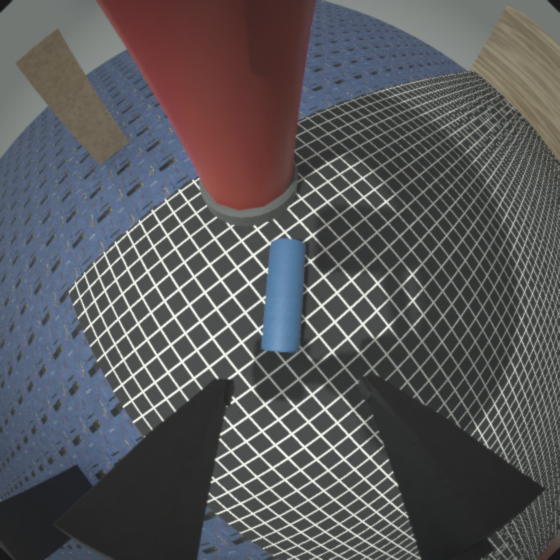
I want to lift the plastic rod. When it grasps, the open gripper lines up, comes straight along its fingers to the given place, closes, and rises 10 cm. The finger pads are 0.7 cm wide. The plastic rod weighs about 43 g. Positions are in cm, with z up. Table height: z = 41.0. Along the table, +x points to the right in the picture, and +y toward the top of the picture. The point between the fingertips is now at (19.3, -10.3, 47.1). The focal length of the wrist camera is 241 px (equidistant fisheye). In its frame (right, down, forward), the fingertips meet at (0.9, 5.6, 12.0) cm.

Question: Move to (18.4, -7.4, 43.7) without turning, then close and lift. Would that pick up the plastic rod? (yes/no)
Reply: no

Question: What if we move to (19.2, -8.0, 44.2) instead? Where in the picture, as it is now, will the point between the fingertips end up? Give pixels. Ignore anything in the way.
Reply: (293, 341)

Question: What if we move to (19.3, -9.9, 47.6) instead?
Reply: (298, 379)
